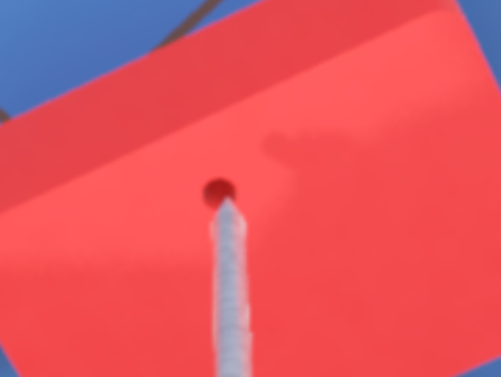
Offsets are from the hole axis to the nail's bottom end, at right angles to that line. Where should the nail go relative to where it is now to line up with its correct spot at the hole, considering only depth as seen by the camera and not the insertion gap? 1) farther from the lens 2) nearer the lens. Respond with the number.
1

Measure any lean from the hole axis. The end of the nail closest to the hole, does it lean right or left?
It leans right.

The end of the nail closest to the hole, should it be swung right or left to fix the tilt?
It should be swung left.

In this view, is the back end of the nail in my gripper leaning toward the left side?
Yes

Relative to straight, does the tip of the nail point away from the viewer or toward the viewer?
toward

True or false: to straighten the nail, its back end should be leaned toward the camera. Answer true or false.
true

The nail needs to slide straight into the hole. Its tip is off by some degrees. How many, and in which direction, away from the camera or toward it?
3.1 degrees, toward the camera.

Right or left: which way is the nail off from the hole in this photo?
It's off to the right.

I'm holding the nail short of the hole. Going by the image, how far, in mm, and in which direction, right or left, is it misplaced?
0.8 mm, right
